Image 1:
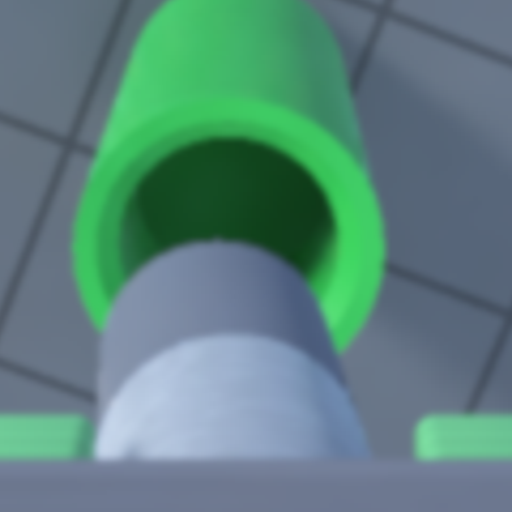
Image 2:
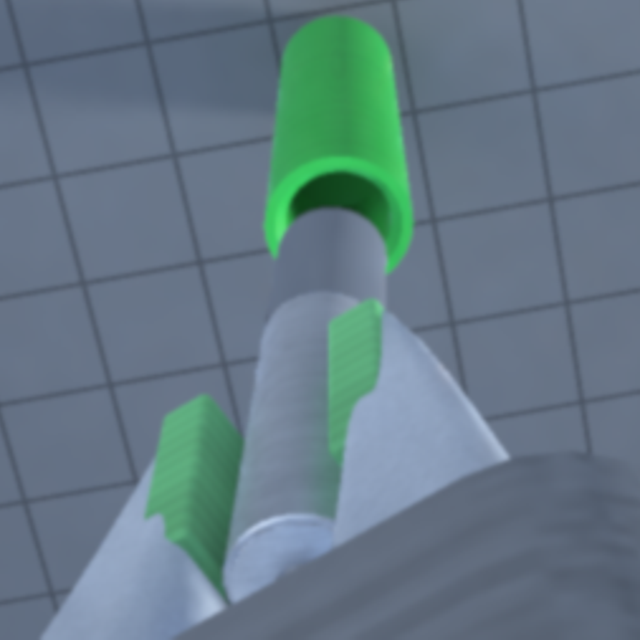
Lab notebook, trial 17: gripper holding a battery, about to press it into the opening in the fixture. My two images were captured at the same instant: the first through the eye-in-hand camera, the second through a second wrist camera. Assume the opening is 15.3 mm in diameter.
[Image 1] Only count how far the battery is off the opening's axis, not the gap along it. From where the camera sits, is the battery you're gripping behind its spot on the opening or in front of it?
Behind
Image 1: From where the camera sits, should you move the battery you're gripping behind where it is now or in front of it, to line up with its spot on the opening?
In front
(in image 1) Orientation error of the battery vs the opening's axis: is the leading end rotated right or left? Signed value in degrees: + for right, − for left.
-4
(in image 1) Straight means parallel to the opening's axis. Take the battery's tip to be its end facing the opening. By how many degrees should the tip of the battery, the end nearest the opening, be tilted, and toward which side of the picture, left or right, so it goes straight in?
4° to the right
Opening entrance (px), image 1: [228, 250]
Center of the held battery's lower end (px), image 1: [215, 351]
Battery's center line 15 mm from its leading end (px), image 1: [227, 442]
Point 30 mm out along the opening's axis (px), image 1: [220, 410]
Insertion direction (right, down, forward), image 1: [0.00, -0.17, 0.98]
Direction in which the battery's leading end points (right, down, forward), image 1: [-0.06, -0.17, 0.98]
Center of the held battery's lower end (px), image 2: [331, 255]
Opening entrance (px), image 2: [339, 224]
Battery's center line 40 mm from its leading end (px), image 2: [311, 495]
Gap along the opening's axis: 12.4 mm
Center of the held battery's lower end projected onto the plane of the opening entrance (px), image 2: [331, 207]
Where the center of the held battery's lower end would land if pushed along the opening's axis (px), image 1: [219, 291]
